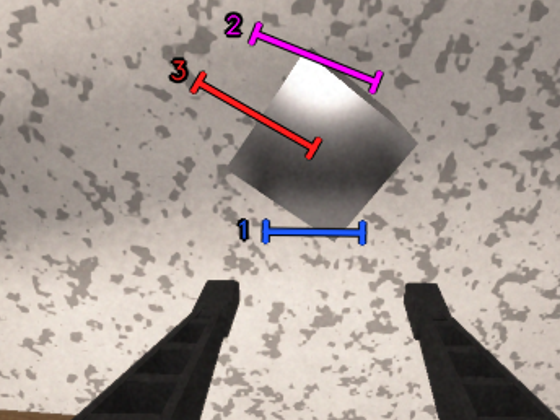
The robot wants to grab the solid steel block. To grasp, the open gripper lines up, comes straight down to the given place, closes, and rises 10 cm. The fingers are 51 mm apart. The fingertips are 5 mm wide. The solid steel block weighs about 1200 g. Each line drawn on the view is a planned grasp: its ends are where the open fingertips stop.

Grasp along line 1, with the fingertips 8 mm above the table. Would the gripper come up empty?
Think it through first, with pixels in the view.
Open fingertips: (265, 231) and (362, 232)
Way in: clear.
Between the pads: nothing. They close 21 mm to the side of it.
Answer: Yes.
